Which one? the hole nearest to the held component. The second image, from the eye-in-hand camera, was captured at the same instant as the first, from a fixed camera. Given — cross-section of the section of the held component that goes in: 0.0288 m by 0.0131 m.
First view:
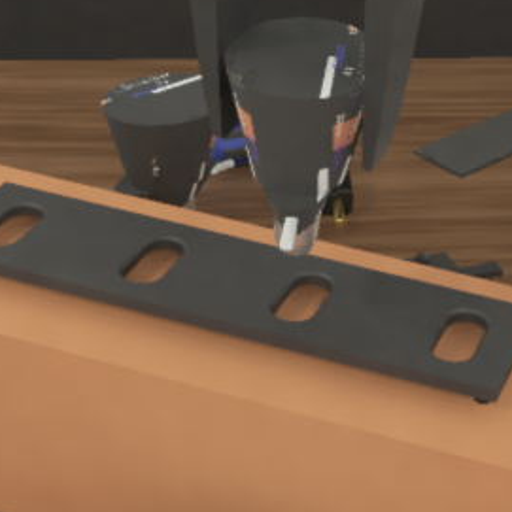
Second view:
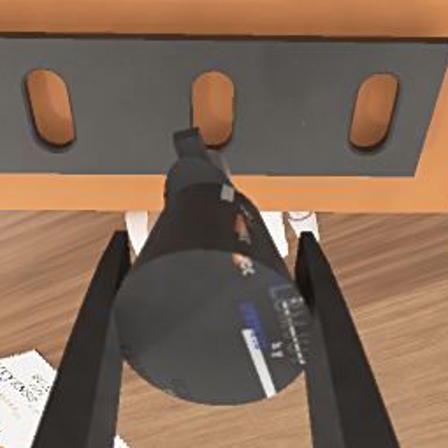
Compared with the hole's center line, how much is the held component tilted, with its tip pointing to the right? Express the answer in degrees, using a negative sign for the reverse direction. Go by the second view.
0.0

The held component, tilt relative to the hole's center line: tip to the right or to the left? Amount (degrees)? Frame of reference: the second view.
0.0 degrees

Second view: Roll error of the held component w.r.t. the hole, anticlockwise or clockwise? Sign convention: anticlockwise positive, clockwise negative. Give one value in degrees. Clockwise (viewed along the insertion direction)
16.3

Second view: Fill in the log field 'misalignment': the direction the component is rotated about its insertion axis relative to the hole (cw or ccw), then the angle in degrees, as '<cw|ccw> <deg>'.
ccw 16.3

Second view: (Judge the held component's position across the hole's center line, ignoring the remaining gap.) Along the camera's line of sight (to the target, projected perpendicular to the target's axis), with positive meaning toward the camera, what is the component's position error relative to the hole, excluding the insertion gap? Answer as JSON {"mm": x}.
{"mm": -7.4}

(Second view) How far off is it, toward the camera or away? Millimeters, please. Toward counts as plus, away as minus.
-7.4 mm

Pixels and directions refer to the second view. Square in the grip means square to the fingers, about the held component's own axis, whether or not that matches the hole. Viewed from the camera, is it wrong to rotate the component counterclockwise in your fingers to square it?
Yes
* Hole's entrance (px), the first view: (303, 295)
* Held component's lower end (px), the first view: (297, 236)
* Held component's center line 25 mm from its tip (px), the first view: (300, 166)
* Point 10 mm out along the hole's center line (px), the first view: (304, 269)
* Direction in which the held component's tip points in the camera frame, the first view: [-0.08, 0.87, 0.48]
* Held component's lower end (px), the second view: (213, 181)
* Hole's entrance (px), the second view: (212, 114)
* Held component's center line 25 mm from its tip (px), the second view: (213, 234)
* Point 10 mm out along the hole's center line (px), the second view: (212, 131)
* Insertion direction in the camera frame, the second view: [-0.01, -0.71, 0.70]
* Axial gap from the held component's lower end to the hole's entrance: 26.4 mm
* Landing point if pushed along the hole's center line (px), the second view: (213, 134)
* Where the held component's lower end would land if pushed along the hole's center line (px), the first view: (294, 307)

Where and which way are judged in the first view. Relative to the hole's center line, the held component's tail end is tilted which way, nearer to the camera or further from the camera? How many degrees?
0.0 degrees

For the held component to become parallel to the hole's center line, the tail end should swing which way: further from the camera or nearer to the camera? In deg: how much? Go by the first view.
0.0 degrees
